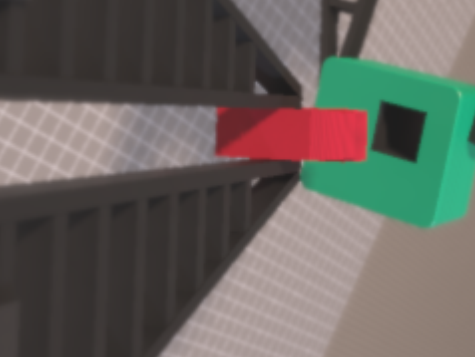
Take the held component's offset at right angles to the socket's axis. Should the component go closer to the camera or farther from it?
Closer

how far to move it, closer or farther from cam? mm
closer, 5 mm

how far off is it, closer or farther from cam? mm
farther, 5 mm

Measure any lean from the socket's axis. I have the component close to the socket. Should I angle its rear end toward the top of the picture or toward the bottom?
Bottom

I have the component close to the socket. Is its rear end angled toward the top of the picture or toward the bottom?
Top

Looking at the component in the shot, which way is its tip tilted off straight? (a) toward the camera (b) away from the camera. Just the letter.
b

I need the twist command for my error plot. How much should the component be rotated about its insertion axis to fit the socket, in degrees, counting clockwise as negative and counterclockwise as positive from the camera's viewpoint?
-12°

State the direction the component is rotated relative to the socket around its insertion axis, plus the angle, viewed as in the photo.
counterclockwise, 12°

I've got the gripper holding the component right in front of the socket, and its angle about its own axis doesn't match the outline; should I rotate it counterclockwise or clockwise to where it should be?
Rotate it 12° clockwise.
